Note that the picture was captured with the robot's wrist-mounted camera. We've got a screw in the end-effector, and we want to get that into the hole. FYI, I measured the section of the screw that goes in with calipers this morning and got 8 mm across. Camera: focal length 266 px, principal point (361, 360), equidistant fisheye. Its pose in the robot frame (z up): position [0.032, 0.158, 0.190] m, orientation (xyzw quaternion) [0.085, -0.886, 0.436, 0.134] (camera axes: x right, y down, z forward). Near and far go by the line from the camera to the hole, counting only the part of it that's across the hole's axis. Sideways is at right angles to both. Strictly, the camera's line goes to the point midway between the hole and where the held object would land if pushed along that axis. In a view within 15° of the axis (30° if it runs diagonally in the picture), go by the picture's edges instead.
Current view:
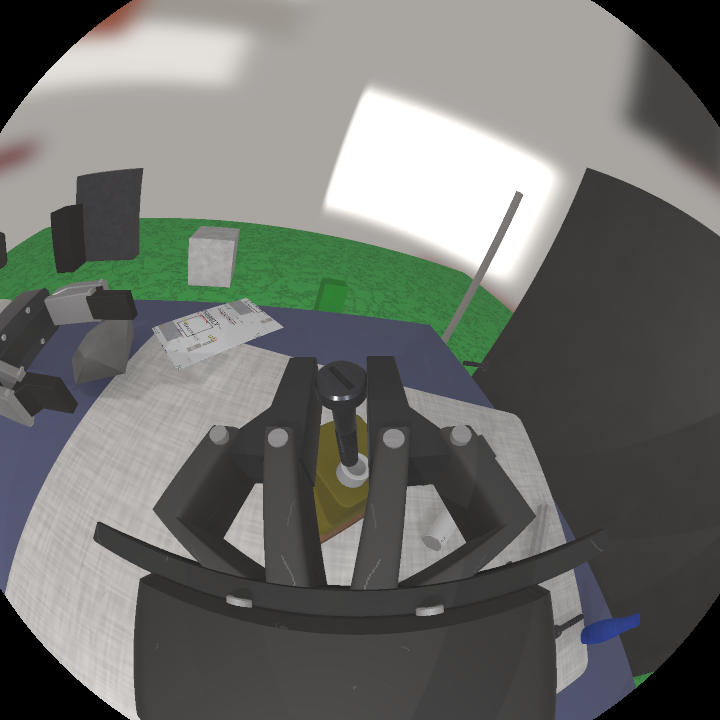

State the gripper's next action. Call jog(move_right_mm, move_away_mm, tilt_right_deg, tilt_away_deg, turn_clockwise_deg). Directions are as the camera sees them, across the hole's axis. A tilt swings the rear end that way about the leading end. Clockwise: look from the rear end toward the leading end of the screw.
jog(4.4, 4.0, 14, 14, 0)
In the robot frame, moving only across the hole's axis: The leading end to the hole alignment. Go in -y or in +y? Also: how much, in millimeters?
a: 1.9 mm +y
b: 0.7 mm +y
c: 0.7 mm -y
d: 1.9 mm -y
d
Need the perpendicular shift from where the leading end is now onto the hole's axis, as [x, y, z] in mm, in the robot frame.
[-5.6, -1.9, 0.0]
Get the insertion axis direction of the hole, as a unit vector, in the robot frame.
[0.00, 0.00, -1.00]
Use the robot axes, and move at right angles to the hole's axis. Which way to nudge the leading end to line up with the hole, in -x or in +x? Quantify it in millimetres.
5.6 mm -x
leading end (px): (349, 459)
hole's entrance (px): (356, 465)
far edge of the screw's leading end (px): (353, 452)
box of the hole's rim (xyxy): [347, 456, 366, 474]
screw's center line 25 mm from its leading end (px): (346, 429)
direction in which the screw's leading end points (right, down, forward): [0.01, 0.72, 0.69]
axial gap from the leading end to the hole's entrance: 7.2 mm
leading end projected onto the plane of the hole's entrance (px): (344, 466)
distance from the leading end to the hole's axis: 5.9 mm
